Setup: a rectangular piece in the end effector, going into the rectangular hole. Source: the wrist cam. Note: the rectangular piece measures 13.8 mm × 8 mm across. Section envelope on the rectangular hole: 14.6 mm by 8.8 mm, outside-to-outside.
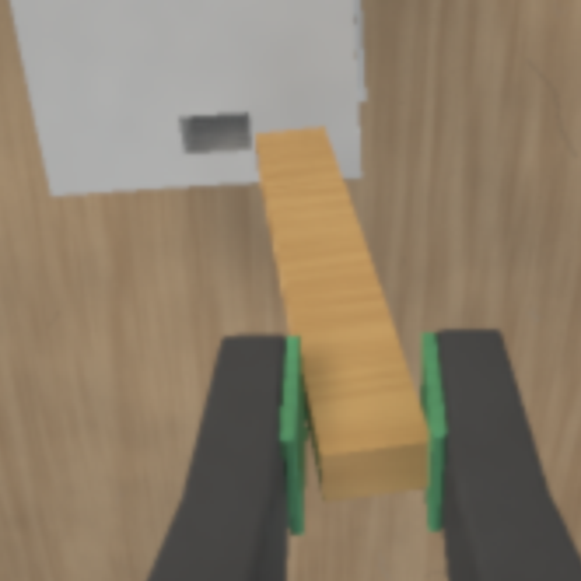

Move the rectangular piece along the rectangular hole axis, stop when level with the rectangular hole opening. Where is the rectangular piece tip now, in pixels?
(293, 125)
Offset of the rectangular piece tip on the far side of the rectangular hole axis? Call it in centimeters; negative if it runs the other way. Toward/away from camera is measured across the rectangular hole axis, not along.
-0.5
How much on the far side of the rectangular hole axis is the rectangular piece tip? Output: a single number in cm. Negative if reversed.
-0.5
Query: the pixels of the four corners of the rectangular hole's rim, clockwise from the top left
(178, 117), (248, 112), (252, 150), (184, 154)
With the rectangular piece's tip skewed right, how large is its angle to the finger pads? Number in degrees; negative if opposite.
-9
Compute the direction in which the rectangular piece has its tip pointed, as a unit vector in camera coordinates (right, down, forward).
[-0.14, -0.62, 0.78]
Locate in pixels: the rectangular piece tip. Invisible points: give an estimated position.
(291, 148)
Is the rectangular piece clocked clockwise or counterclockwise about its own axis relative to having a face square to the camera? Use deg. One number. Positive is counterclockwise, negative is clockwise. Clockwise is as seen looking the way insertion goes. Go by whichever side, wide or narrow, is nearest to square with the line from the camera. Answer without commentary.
-10
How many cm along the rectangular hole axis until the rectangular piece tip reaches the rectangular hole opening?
1.0 cm
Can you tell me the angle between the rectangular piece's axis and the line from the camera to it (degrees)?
26°
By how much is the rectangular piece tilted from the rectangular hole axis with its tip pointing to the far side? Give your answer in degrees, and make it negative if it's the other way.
+3
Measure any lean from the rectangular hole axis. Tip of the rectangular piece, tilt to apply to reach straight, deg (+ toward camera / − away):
3°
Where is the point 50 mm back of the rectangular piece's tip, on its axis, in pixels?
(327, 284)
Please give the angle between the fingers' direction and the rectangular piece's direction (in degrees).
9°
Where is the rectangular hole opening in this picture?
(216, 133)
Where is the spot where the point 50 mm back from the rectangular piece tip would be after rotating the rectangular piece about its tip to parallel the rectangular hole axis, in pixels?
(278, 291)
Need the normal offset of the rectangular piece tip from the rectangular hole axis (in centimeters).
1.6 cm
